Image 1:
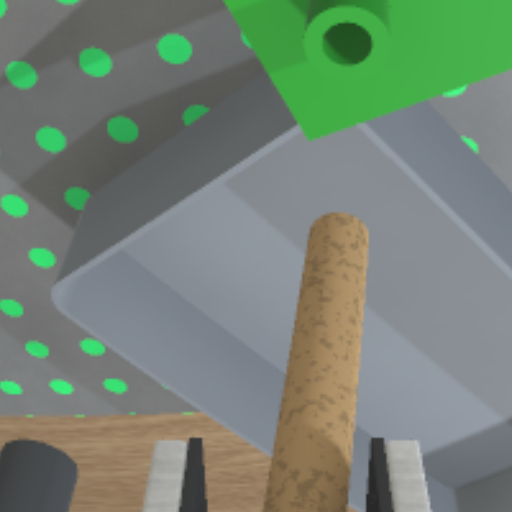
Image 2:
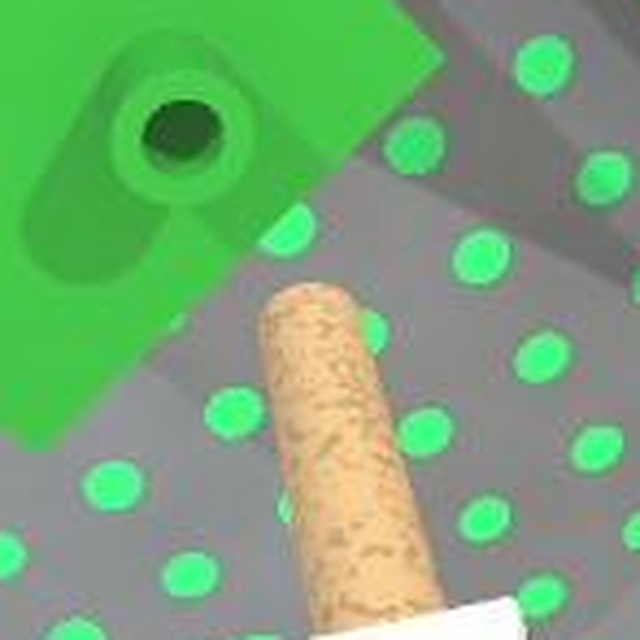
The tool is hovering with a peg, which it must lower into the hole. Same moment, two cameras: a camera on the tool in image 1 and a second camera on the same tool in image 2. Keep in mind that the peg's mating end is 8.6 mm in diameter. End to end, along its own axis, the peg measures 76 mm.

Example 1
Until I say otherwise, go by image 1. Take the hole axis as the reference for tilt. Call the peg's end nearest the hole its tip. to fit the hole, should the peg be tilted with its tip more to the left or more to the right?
left

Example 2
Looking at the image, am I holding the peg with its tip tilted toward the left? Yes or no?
No

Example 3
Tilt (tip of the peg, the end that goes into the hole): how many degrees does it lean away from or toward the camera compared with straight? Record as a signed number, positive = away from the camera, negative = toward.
7°

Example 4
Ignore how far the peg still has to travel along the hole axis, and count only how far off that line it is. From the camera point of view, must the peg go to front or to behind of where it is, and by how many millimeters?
To front, 3.8 mm

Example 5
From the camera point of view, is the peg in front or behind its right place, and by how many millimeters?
Behind, 3.8 mm

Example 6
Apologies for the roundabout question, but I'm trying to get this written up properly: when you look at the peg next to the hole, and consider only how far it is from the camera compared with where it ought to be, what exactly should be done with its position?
Move it closer to the camera
